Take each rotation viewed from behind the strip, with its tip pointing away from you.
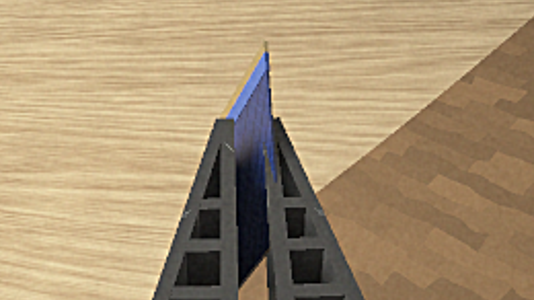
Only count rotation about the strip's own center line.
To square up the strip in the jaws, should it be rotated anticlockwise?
yes

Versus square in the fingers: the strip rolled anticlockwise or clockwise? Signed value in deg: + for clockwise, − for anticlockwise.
24
